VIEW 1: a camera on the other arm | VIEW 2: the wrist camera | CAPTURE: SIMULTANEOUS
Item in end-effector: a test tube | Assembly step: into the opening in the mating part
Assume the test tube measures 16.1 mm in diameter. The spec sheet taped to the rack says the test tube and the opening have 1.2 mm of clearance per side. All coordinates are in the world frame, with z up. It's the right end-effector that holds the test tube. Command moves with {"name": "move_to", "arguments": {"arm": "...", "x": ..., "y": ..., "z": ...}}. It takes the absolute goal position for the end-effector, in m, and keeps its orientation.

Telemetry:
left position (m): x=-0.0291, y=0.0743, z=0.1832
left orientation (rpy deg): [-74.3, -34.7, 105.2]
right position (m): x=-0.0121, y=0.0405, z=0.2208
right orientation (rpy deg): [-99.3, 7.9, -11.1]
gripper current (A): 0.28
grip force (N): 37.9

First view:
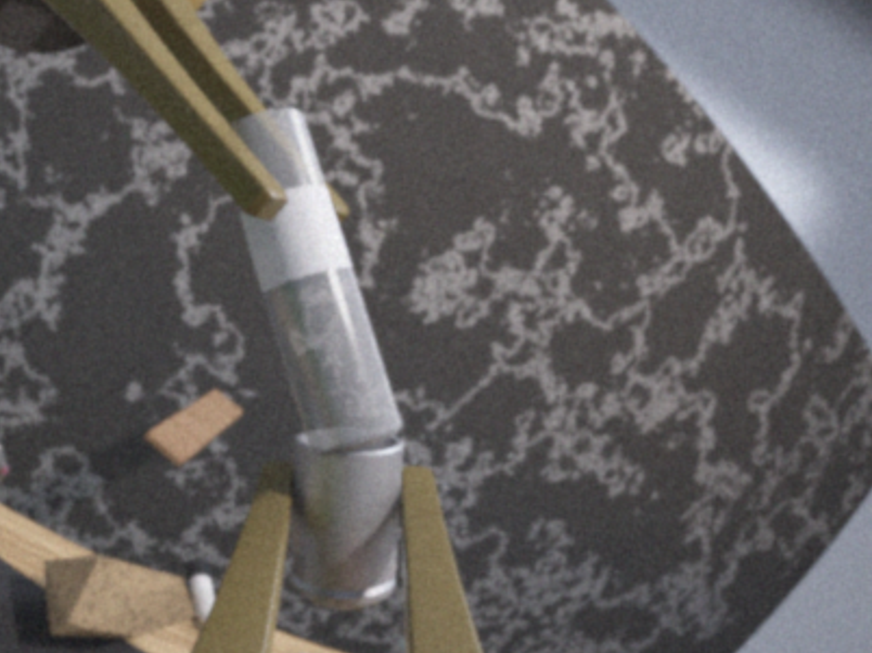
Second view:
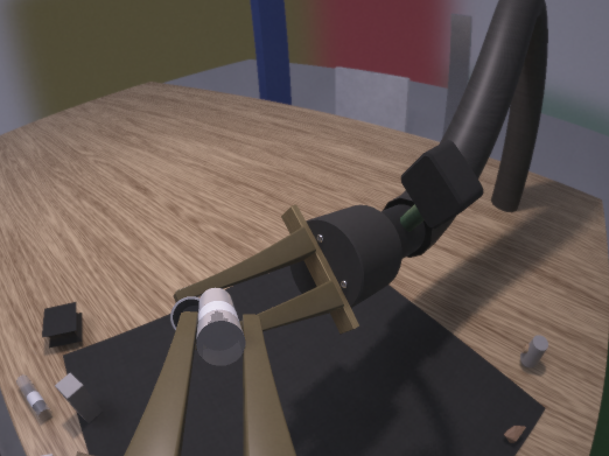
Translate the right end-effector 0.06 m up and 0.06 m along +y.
{"name": "move_to", "arguments": {"arm": "right", "x": -0.0121, "y": 0.1005, "z": 0.2808}}
